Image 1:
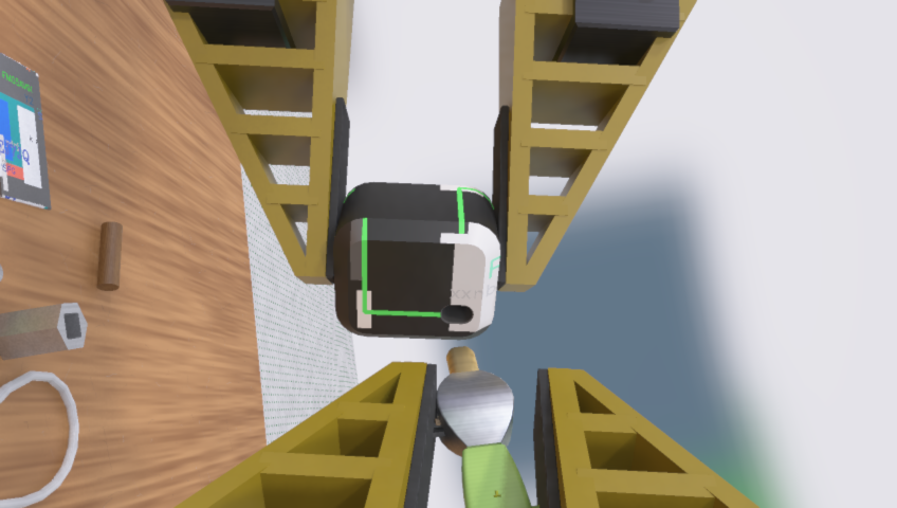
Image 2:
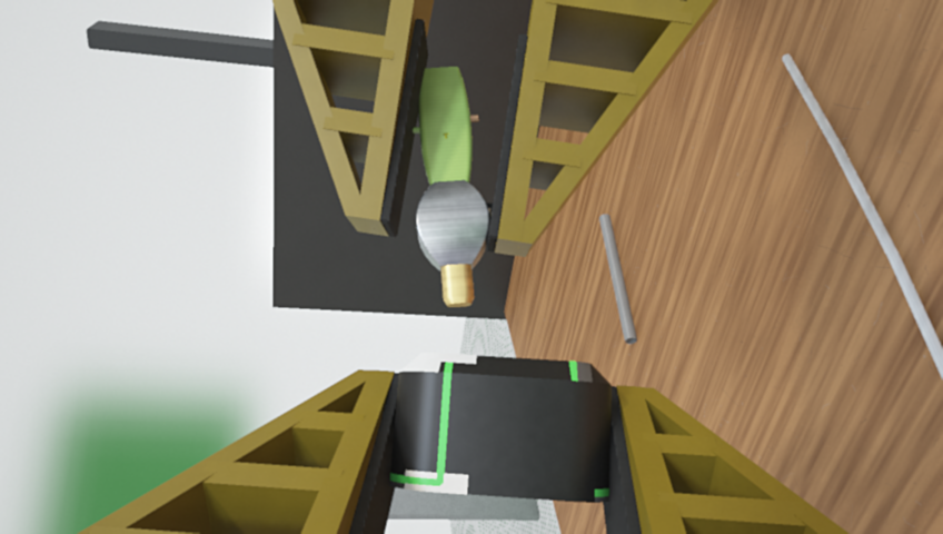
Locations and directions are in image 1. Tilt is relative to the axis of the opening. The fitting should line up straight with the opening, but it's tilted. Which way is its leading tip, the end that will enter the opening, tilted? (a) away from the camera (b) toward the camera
b
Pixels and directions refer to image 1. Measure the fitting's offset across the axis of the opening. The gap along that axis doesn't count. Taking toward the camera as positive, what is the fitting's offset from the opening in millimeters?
-1.1 mm
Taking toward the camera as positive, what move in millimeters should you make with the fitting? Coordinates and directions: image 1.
1.1 mm
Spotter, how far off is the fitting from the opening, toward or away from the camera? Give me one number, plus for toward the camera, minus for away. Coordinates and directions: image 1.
-1.1 mm
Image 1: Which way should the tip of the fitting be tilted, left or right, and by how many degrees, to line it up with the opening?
Right, 8 degrees
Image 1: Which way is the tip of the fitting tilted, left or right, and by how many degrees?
Left, 8 degrees
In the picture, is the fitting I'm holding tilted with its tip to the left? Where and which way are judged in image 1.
Yes
